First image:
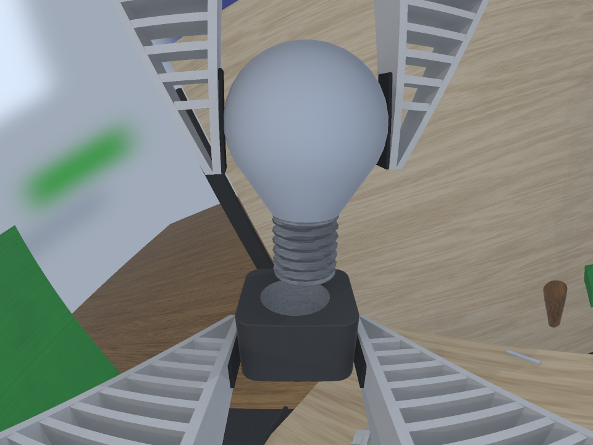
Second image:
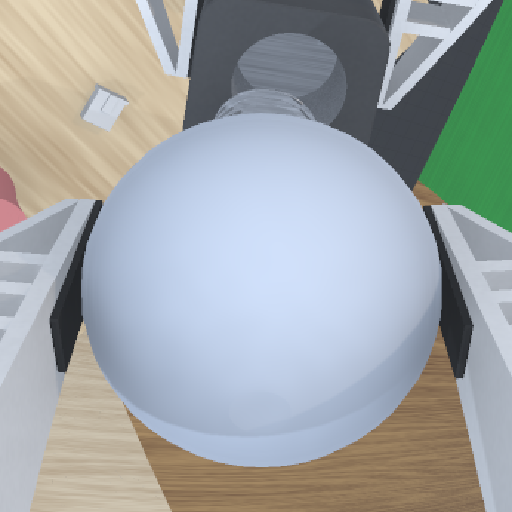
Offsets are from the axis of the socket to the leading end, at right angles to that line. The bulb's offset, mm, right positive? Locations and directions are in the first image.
2.5 mm
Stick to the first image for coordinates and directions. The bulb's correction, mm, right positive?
-2.5 mm
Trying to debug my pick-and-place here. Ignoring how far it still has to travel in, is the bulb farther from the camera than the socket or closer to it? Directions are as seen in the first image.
Farther
